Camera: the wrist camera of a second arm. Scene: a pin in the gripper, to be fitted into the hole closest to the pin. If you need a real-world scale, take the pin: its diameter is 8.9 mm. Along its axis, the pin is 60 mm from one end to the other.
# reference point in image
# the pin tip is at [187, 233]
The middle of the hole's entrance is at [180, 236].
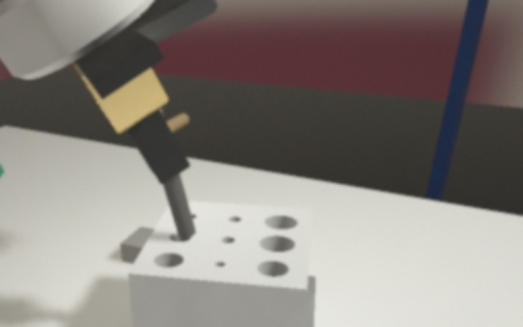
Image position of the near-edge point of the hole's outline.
[180, 241]

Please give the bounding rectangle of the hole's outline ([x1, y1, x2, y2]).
[170, 232, 190, 241]

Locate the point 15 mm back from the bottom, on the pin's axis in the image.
[179, 206]

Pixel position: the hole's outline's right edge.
[190, 236]

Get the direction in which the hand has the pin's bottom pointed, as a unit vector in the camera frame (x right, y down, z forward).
[0.25, 0.78, 0.57]

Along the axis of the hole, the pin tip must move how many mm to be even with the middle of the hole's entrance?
2.8 mm

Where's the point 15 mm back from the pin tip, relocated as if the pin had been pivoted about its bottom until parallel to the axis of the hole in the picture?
[186, 204]

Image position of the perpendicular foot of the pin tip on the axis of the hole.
[180, 231]

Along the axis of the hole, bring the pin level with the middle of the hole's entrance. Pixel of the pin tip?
[187, 238]

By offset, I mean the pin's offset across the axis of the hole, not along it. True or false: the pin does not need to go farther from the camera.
False

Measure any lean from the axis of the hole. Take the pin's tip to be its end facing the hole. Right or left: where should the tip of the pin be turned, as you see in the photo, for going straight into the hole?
left

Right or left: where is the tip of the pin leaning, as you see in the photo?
right

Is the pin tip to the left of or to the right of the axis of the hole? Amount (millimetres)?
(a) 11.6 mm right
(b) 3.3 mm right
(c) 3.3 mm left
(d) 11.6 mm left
b

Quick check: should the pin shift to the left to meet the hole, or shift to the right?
It should shift to the left.
